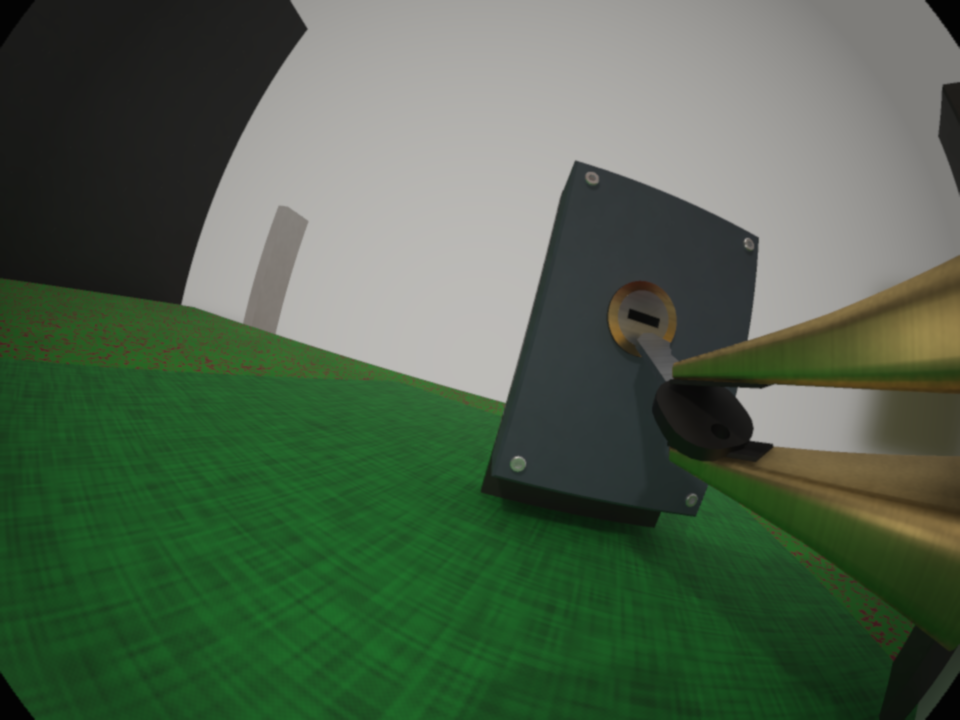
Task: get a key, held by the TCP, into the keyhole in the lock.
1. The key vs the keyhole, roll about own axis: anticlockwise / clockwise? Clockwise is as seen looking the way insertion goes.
Anticlockwise
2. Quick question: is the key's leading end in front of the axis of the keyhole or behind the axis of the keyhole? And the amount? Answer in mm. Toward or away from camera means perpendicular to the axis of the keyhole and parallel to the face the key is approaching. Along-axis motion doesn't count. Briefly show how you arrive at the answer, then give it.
Tip at [646, 336], keyhole at [643, 318]
Gap along the axis ≈ 3.5 mm
Pushed straight in, it lands at [641, 337]
Its miss has a component of 6.0 px toward the viewer
Scale that way ≈ 3.46 px/mm
Offset = 6.0 / 3.46 = 1.7 mm
Final answer: In front, 1.7 mm
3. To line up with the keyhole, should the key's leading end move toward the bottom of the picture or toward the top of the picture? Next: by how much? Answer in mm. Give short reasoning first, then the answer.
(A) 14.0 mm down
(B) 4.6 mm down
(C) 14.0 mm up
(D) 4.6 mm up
Tip at [646, 336], keyhole at [643, 318]
Gap along the axis ≈ 3.5 mm
Pushed straight in, it lands at [641, 337]
Its miss has a component of 18.0 px toward the bottom of the picture
Scale that way ≈ 3.92 px/mm
Offset = 18.0 / 3.92 = 4.6 mm
Final answer: D
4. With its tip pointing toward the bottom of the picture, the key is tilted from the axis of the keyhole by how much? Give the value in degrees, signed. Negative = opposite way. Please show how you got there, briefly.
Tip at [646, 336]
30 mm back along its center line: [706, 420]
If it were straight, that would be at [715, 328]
The difference has a component of 93.8 px toward the bottom of the picture
At about 5.62 px/mm, that's 93.8 / 5.62 = 16.7 mm
Its rear end leans asin(16.7 / 30) = 34° that way, so its tip points toward the top of the picture
Final answer: -34
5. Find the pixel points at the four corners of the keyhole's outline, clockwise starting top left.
[629, 308], [660, 318], [658, 328], [627, 318]
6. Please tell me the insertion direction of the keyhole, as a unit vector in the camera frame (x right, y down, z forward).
[0.05, -0.01, 1.00]
